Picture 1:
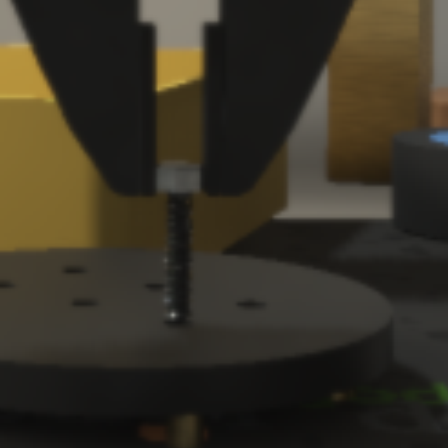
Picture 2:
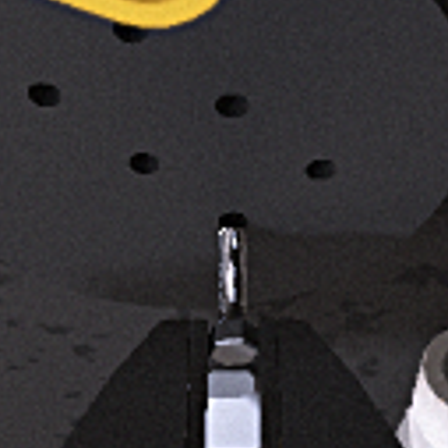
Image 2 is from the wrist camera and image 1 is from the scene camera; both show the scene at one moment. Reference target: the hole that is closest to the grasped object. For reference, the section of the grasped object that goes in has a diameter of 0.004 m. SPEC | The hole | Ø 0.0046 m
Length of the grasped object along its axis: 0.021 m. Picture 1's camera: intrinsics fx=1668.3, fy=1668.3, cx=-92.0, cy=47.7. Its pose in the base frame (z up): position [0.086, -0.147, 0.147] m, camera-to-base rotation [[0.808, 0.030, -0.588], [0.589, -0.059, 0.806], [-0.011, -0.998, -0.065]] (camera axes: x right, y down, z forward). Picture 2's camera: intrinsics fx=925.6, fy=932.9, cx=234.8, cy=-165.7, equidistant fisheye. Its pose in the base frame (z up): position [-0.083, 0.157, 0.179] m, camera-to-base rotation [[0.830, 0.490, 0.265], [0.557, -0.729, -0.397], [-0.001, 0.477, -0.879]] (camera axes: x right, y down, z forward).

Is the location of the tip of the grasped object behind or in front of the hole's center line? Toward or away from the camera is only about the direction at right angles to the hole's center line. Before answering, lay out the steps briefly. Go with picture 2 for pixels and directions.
Picture 2: tip at (231, 234), hole at (233, 221)
Picture 1: tip at (178, 315), hole at (179, 322)
Let g be the gap along the axis, d the offset away from picture 2's camera, and s the offset to the right in picture 2
s ≈ -0.2 mm
In picture 2 it looks 2.0 mm out along the axis: 0.79 g + 0.61 d = 2.0
In picture 1 it looks 1.0 mm out along the axis: 0.97 g - 0.22 d + 0.03 s = 1.0
Solving: g = 1.4 mm, d = 1.5 mm
Answer: Behind

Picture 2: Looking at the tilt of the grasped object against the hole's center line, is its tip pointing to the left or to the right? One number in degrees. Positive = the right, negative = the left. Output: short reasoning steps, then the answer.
Tip at (231, 234)
20 mm back along its center line: (233, 345)
If it were straight, that would be at (231, 349)
The difference has a component of 2.3 px to the right
At about 7.5 px/mm, that's 2.3 / 7.5 = 0.3 mm
Its rear end leans asin(0.3 / 20) = 1° that way, so its tip points to the left
Answer: -1

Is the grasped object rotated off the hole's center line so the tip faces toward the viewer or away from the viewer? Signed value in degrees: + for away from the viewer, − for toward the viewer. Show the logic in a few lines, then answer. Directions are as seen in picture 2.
If it were straight, the grasped object would be seen about 53° from end-on
It's seen about 50° from end-on
Its rear end leans 53 - 50 = 3° toward the viewer, so its tip points away from the viewer
Answer: 3
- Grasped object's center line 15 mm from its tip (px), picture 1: (179, 209)
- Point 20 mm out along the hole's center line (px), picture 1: (179, 183)
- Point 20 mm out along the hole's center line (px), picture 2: (233, 335)
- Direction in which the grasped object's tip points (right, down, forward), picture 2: [-0.01, -0.43, 0.90]
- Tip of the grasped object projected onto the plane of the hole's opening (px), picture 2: (231, 227)
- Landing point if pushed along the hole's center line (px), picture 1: (178, 325)
